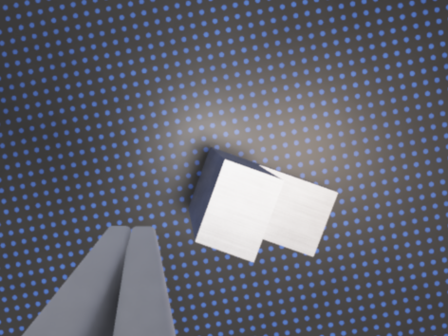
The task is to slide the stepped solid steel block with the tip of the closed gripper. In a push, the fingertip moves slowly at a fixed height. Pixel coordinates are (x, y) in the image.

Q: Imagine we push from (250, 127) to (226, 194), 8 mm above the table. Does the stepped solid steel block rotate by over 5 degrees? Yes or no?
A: Yes
